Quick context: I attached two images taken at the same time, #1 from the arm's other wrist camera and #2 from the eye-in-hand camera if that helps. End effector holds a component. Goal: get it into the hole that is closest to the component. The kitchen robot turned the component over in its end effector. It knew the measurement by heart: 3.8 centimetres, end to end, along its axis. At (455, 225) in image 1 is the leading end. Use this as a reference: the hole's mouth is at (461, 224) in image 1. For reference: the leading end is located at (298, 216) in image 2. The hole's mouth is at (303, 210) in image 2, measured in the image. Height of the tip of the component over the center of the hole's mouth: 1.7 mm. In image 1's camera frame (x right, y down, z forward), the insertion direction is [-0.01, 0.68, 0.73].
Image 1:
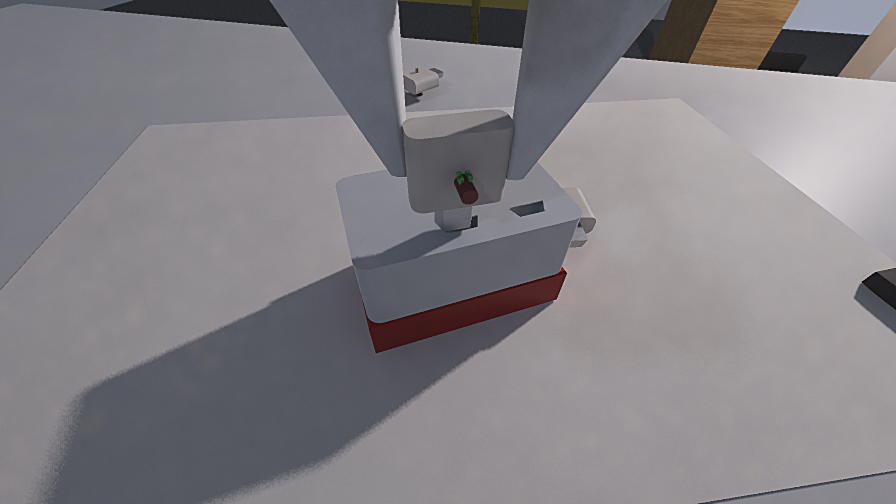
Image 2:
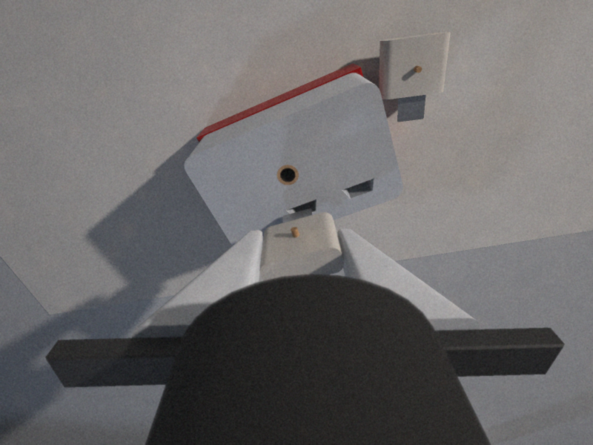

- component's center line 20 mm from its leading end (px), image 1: (456, 178)
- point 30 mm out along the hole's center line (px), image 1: (465, 151)
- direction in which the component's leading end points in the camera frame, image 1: [-0.01, 0.68, 0.73]
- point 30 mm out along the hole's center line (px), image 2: (306, 247)
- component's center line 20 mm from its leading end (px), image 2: (300, 240)
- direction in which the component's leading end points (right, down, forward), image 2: [-0.03, -0.52, 0.85]
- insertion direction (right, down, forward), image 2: [-0.03, -0.52, 0.85]
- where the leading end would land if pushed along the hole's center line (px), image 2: (298, 214)
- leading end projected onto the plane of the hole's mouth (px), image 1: (454, 228)

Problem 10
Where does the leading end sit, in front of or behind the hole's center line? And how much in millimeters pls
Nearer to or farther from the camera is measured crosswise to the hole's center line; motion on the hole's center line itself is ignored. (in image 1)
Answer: 2.3 mm in front

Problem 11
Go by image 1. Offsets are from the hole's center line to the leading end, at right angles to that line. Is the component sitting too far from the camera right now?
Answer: No

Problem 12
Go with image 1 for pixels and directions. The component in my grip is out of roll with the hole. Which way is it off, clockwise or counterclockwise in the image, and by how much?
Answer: Clockwise, by 5°.

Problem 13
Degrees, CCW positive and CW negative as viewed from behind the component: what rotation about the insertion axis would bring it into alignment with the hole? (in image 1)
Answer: 5°

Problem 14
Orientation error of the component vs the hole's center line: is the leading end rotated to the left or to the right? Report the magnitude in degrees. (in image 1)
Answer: 0°

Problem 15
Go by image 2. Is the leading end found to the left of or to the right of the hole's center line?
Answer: left

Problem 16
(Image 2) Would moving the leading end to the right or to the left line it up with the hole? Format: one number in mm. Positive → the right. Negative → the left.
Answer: 2.5
